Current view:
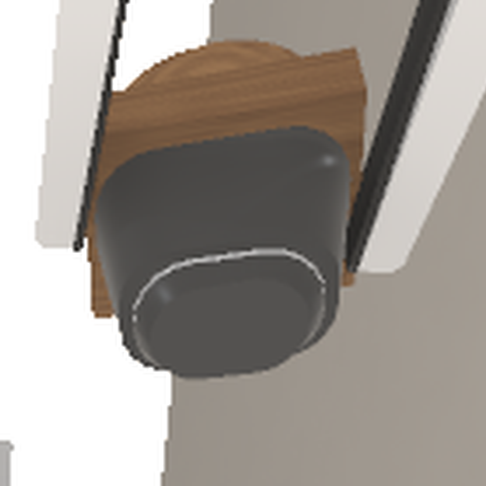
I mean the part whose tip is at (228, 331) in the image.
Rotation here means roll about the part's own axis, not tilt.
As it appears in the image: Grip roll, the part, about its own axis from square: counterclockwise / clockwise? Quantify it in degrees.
14 degrees counterclockwise
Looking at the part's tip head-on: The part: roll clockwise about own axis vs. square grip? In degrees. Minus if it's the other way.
-14
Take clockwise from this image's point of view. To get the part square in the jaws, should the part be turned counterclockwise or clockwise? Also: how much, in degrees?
14 degrees clockwise
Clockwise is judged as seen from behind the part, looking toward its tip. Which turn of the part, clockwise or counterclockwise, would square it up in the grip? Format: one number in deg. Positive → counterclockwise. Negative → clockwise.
14
